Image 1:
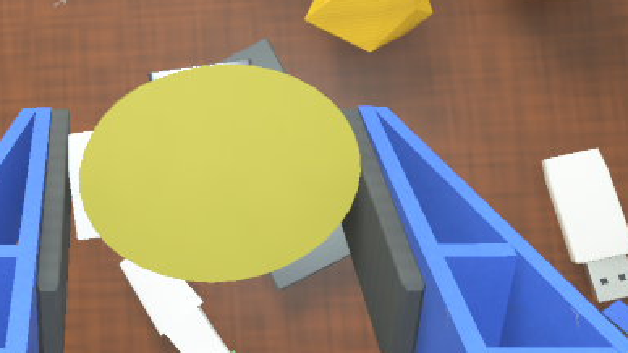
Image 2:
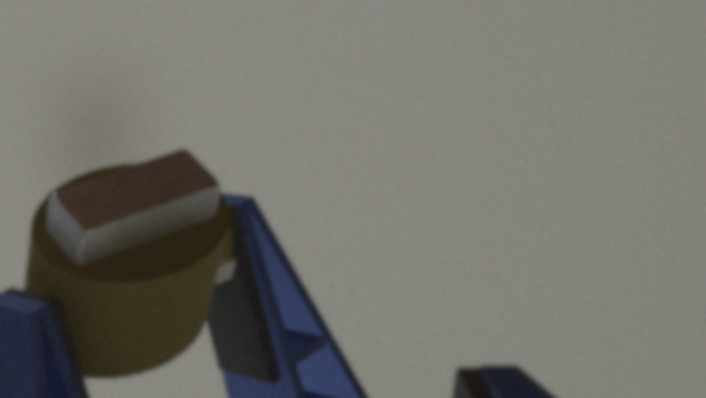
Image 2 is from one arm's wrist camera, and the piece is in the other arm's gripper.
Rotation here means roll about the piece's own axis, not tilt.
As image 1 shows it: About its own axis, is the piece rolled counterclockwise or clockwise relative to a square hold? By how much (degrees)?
counterclockwise, 8°
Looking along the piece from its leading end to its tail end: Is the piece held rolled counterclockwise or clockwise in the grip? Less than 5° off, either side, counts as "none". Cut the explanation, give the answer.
clockwise
